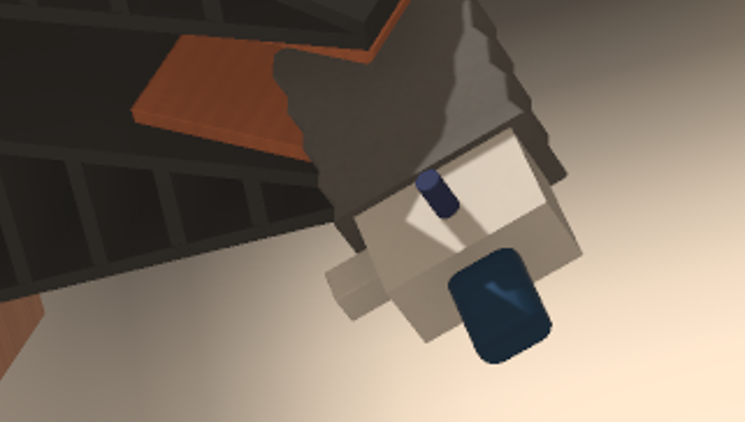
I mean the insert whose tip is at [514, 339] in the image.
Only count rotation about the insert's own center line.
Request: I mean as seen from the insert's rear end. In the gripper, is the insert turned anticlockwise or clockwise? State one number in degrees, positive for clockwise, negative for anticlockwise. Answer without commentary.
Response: +19

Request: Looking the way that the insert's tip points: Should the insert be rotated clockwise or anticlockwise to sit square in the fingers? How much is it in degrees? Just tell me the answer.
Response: Anticlockwise, 19°

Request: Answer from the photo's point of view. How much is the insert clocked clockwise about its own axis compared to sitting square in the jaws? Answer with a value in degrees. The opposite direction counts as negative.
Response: -19
